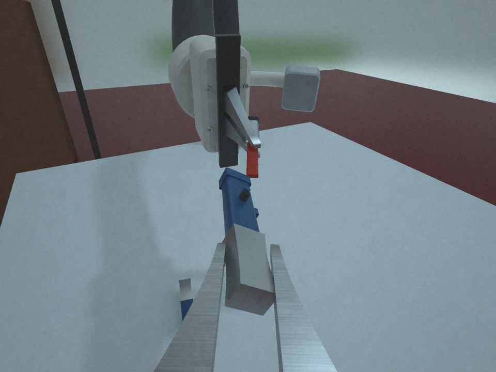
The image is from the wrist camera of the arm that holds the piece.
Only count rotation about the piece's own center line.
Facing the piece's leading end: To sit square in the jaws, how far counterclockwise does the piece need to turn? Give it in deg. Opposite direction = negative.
-26
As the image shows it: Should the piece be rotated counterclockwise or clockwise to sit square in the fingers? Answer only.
Counterclockwise
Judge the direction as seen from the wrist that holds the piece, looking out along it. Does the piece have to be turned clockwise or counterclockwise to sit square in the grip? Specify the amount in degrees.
Counterclockwise, 26 deg
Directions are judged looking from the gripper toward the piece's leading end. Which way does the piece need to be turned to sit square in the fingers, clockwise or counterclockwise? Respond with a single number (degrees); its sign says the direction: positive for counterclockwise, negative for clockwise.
26
